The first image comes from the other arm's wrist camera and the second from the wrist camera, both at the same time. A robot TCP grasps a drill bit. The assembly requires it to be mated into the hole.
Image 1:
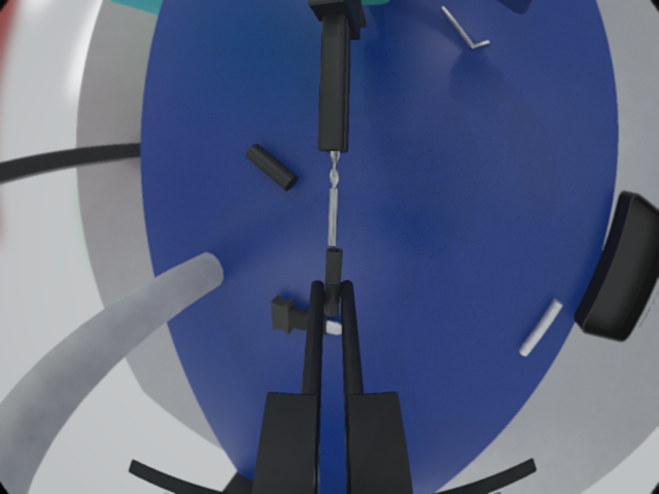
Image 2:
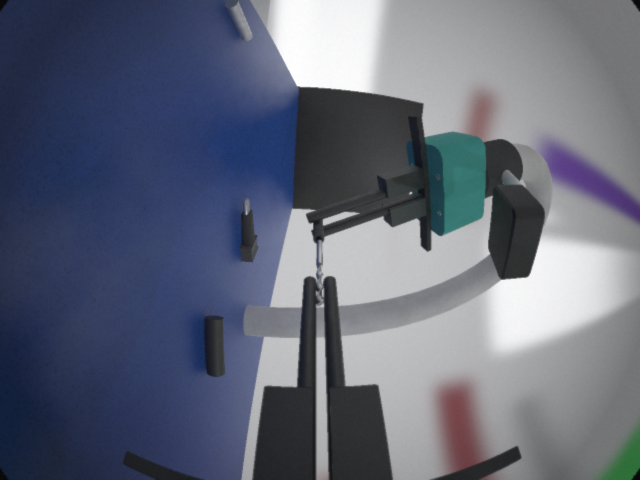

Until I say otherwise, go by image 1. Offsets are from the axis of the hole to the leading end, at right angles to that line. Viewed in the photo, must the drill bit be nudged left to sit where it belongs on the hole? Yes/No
No
